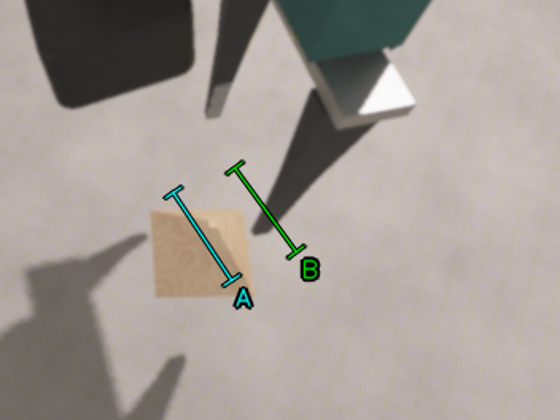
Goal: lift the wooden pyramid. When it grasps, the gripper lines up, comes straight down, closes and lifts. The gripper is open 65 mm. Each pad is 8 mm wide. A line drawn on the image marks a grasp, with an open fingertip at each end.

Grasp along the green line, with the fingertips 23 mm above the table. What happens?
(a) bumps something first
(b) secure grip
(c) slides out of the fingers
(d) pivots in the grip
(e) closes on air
e
